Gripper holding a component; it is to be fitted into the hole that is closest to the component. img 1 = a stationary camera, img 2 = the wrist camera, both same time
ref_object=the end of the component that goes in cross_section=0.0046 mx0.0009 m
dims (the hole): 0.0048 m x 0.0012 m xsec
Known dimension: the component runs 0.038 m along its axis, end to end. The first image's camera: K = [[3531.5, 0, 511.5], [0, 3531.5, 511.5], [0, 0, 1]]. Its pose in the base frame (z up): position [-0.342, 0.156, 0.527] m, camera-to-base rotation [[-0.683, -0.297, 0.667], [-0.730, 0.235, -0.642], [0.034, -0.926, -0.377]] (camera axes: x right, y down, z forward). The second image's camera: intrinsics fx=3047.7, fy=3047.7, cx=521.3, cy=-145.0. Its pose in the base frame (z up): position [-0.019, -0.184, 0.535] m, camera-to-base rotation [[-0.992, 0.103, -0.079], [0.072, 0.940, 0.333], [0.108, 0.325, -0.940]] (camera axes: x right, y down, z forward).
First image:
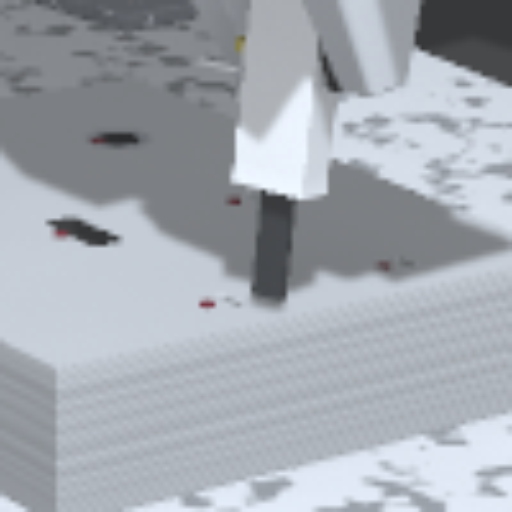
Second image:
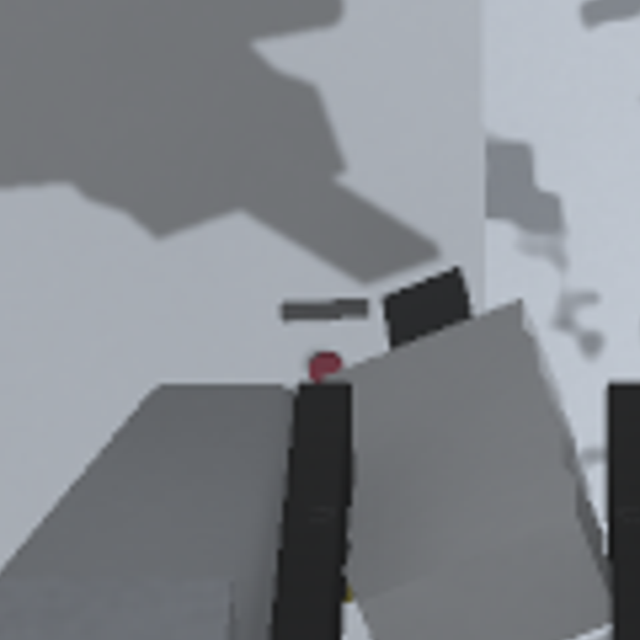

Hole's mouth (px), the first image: [230, 300]
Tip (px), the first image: [268, 296]
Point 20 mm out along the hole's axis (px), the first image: [231, 145]
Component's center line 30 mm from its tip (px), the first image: [292, 56]
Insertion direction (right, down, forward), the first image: [-0.03, 0.93, 0.38]
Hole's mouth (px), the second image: [324, 310]
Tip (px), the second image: [423, 288]
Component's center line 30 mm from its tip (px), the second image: [471, 525]
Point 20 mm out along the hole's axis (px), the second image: [344, 501]
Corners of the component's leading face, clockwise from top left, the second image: [380, 296], [459, 265], [465, 280], [386, 311]
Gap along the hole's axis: 1.7 mm
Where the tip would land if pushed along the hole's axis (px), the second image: [420, 274]
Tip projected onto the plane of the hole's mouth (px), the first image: [268, 309]
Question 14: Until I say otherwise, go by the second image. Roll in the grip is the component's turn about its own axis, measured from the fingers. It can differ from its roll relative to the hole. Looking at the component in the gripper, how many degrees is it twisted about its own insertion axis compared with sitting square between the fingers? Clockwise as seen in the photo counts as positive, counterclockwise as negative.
-20.7°
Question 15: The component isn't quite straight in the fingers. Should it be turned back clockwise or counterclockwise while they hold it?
It should be turned back clockwise, 20.7 degrees.
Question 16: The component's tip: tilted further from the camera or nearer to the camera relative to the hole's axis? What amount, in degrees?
Further, 6.4°
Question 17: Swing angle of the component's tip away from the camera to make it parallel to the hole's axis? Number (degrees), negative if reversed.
-6.4
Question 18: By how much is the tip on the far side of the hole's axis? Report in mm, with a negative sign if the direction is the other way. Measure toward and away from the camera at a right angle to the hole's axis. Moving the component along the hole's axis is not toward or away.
-1.4
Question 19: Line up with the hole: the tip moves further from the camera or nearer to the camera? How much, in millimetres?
Further, 1.4 mm
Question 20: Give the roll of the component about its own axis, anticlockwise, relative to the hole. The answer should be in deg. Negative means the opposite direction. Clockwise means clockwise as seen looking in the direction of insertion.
19.9
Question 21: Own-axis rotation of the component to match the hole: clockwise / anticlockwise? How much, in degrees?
Clockwise, 19.9°
